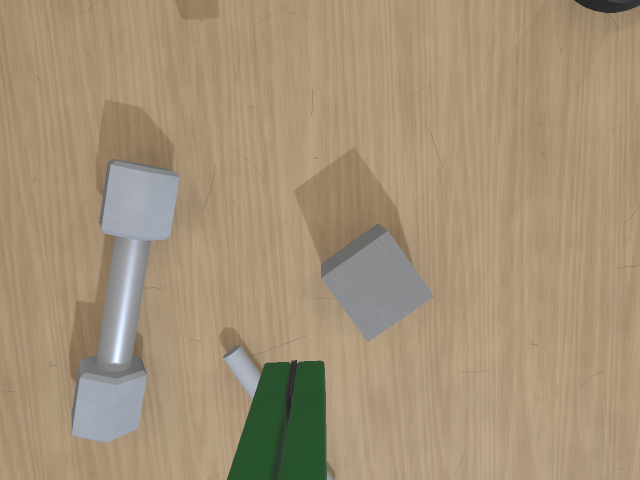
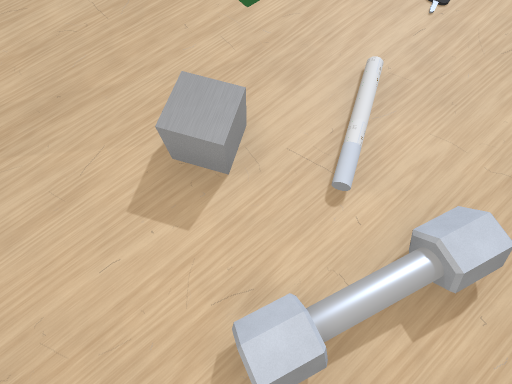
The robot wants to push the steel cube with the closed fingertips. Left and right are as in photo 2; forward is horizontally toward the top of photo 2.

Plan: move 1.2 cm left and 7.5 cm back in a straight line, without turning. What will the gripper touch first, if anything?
Nothing
